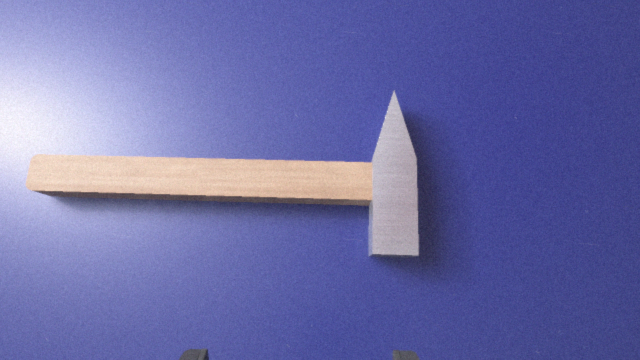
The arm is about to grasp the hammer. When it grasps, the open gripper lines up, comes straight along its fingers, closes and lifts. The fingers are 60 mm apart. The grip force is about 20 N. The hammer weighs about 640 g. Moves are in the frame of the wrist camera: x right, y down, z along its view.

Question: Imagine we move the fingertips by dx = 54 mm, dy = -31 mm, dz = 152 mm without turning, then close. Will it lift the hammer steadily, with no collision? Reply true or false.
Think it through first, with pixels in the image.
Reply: Open fingertips: (344, 218) and (431, 218)
Their height above the table: 7 mm
Way in: clear.
The fingers overlap it by 29 mm from their tips.
Width at the pads: 28 mm
Once gripped, the pads press on it head-on.
Weight: about 640 g
Center of mass: (368, 188)
The pads can hold that.
Answer: true

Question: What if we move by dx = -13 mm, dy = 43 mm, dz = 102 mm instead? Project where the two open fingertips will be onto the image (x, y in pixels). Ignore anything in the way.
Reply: (232, 356) and (337, 357)
